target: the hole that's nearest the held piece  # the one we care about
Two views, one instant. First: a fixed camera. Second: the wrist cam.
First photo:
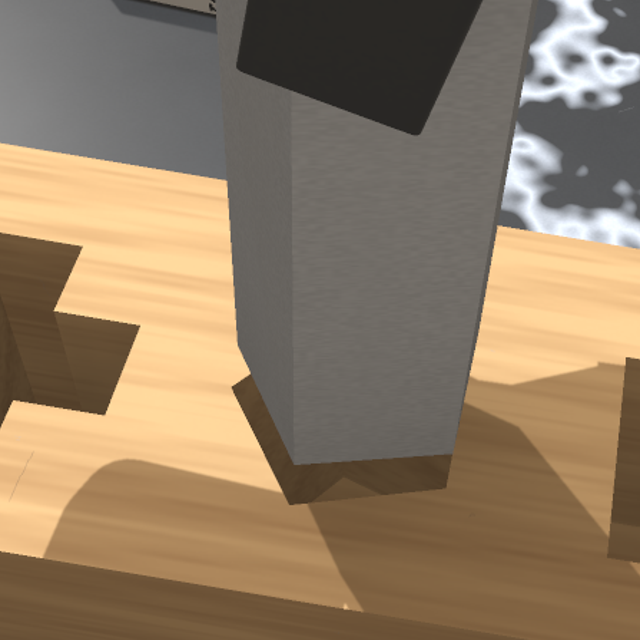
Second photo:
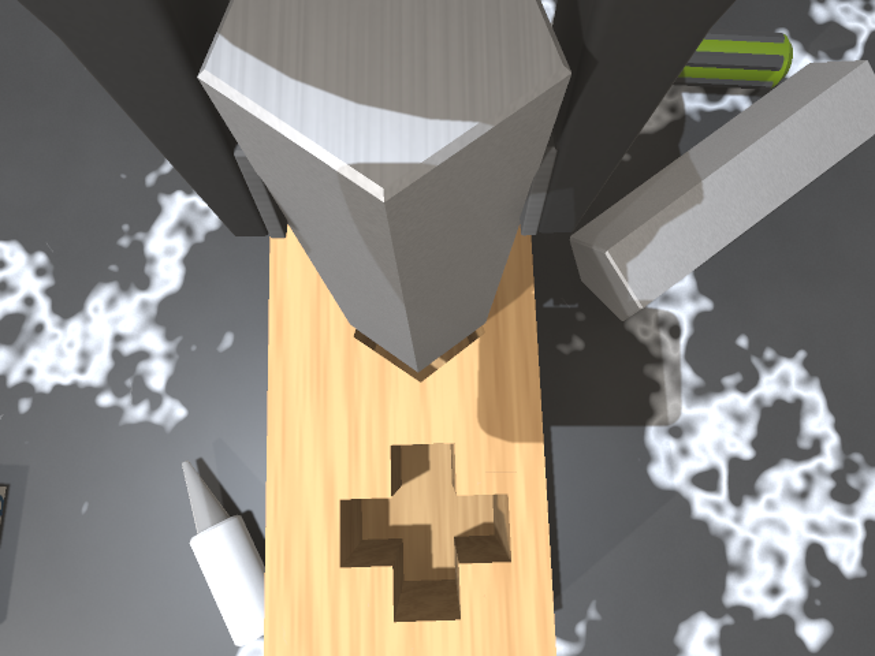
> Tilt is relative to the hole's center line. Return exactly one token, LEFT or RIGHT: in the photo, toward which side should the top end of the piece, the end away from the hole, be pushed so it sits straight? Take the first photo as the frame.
LEFT
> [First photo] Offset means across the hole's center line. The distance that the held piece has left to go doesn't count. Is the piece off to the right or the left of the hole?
It's off to the right.
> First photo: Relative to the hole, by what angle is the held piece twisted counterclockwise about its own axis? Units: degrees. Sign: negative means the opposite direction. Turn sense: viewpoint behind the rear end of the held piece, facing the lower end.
-1
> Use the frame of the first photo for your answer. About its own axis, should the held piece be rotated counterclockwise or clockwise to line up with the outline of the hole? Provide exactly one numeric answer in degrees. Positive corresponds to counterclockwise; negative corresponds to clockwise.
1
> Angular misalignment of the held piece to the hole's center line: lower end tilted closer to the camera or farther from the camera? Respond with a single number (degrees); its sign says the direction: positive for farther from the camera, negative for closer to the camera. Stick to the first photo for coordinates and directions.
0
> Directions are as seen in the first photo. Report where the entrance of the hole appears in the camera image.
(356, 408)
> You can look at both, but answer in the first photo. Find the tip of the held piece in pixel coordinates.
(363, 373)
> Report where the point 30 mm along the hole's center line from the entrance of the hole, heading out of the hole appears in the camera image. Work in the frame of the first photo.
(357, 284)
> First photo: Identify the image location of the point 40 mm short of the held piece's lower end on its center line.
(376, 188)
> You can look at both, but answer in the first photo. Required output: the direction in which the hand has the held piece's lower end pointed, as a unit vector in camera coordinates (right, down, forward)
[-0.12, 0.60, 0.79]
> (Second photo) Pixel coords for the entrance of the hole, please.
(418, 313)
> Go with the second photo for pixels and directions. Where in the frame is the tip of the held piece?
(417, 303)
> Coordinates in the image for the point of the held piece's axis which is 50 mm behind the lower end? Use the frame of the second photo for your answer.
(410, 241)
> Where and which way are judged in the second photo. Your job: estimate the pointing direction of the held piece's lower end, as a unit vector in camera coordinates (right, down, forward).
[0.00, 0.21, 0.98]
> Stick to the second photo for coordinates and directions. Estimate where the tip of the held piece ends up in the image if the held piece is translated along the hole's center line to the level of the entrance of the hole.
(418, 310)
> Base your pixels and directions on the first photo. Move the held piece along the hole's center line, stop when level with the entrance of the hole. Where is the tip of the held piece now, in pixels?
(363, 409)
